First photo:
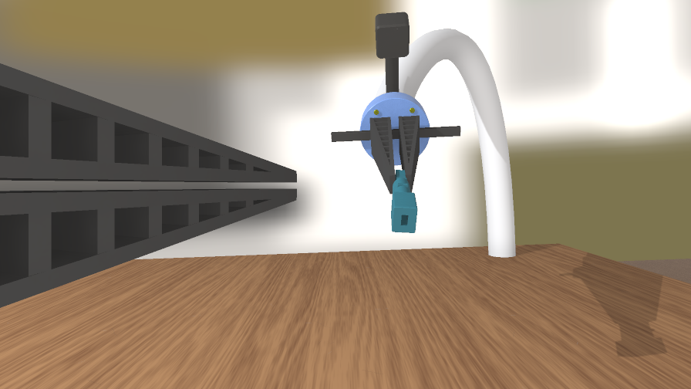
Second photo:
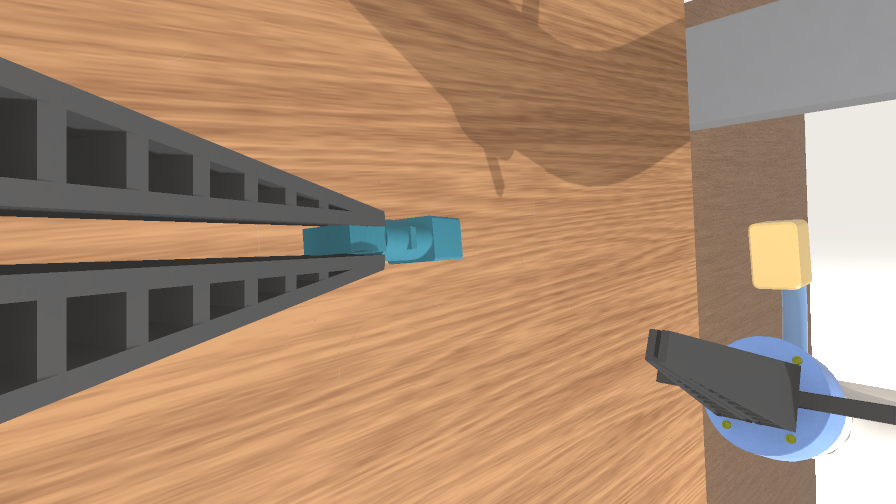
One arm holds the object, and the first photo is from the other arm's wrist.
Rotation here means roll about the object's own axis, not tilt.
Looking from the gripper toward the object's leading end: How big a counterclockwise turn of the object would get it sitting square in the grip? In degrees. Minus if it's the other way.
-5
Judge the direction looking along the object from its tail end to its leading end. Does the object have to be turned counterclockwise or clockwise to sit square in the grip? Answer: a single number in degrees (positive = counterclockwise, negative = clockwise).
-5
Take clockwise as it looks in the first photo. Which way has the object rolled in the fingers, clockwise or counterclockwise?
Clockwise
